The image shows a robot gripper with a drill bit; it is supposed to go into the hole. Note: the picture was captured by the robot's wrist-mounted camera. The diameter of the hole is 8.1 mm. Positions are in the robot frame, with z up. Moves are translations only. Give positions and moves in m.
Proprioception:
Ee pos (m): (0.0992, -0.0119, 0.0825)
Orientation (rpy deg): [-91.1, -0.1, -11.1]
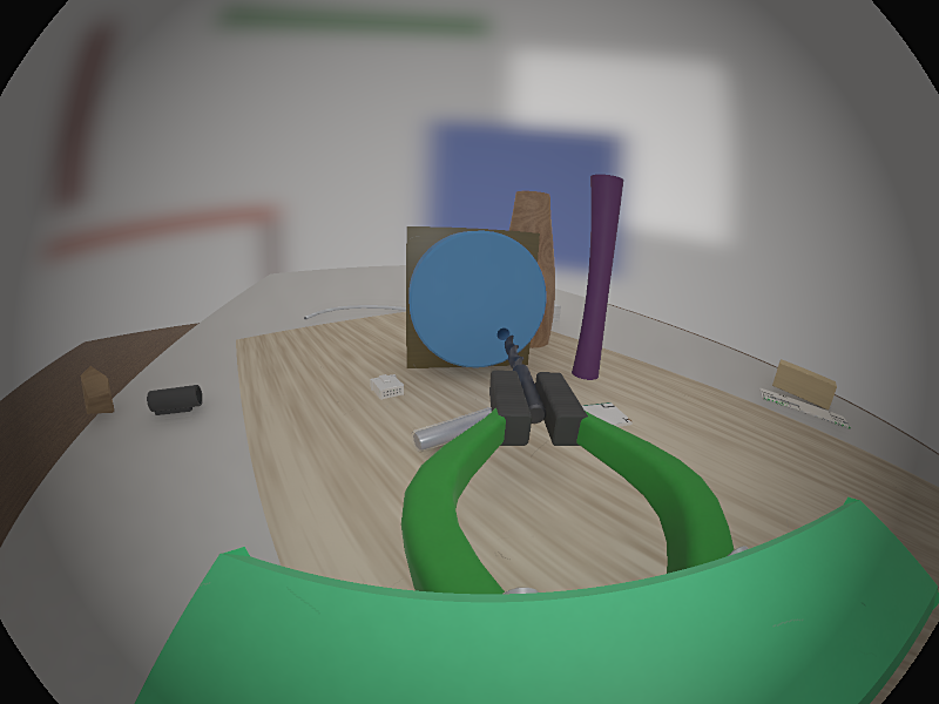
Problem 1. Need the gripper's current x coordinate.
0.0992
